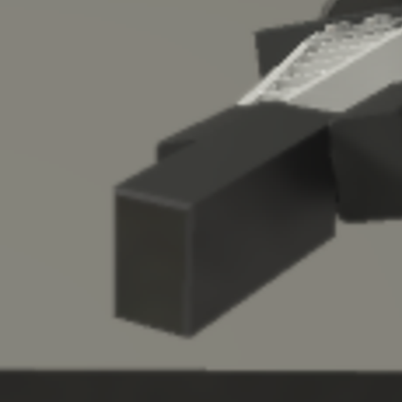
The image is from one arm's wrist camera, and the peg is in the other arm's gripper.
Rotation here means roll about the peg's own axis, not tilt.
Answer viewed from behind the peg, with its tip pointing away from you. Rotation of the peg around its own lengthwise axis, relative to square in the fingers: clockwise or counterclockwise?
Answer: counterclockwise

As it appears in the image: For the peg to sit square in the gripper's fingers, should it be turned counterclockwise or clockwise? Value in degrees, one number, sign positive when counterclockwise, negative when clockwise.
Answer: 14
